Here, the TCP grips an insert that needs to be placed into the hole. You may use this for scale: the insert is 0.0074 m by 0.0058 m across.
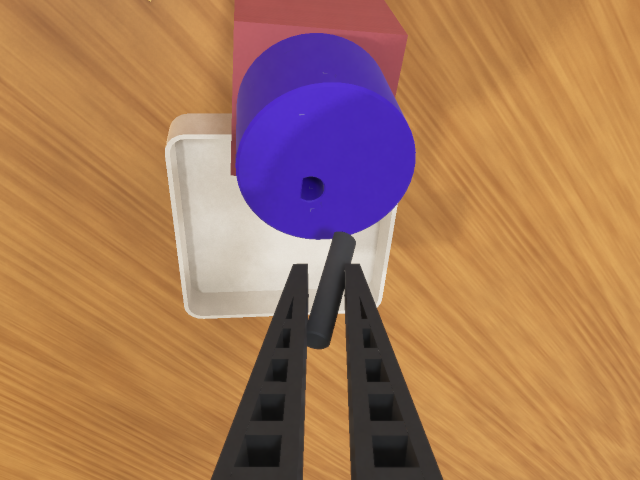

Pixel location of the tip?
(342, 240)

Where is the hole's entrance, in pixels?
(310, 189)

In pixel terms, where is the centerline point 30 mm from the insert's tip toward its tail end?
(315, 336)

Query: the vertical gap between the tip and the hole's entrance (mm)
15 mm

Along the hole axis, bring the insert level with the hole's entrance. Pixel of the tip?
(335, 207)

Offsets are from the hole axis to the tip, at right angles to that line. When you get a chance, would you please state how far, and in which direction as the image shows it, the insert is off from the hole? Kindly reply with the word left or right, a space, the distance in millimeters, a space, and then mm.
right 6 mm

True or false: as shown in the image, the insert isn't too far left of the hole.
True

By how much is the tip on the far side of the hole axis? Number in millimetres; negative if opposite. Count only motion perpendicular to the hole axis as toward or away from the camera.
8

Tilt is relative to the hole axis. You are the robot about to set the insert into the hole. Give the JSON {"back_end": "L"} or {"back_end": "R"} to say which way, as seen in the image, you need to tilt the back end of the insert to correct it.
{"back_end": "R"}

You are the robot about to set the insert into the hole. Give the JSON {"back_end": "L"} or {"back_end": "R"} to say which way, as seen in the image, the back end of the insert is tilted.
{"back_end": "L"}

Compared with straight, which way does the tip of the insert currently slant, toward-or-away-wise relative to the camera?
Toward the camera

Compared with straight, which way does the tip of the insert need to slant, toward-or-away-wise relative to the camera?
Away from the camera

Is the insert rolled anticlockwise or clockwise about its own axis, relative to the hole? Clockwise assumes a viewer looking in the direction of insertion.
anticlockwise

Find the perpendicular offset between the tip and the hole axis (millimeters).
10 mm
